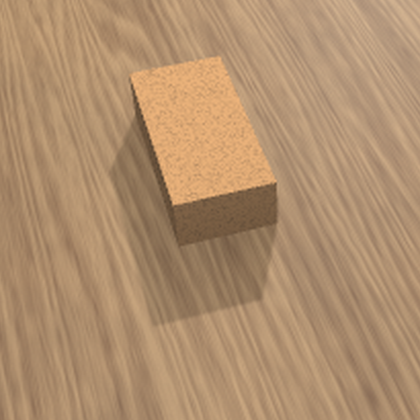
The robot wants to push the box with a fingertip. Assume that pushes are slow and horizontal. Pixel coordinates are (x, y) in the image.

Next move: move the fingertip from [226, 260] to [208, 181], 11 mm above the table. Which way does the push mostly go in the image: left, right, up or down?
up

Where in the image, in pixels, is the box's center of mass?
[200, 145]

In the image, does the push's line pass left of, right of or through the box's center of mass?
Through it

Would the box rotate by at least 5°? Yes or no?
No
